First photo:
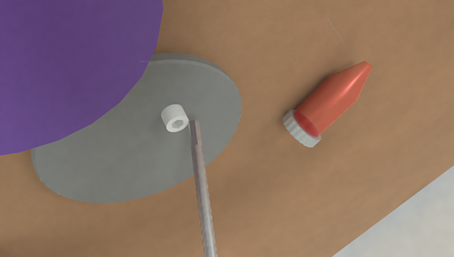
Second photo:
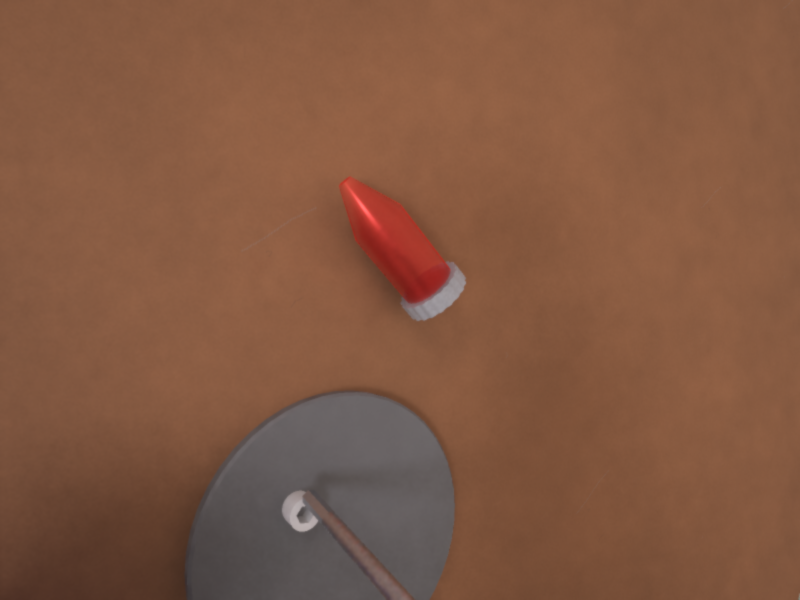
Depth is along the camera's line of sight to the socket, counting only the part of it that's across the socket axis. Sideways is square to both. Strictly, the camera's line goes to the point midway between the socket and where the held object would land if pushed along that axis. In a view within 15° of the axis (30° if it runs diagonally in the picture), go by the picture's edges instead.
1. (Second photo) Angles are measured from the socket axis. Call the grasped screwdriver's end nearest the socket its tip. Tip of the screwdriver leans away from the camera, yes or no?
No
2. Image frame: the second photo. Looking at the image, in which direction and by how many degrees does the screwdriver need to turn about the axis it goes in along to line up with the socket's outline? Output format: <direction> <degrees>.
counterclockwise 11
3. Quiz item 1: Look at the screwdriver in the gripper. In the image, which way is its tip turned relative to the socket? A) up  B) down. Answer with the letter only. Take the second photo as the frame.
A
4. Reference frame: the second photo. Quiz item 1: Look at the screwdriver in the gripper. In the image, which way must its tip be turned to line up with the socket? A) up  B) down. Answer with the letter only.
B
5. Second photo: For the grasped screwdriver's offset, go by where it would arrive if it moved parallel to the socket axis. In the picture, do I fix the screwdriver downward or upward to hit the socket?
Fix it downward in the picture.
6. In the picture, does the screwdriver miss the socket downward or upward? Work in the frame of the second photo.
It misses upward in the picture.
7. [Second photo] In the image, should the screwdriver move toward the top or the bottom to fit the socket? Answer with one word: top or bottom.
bottom
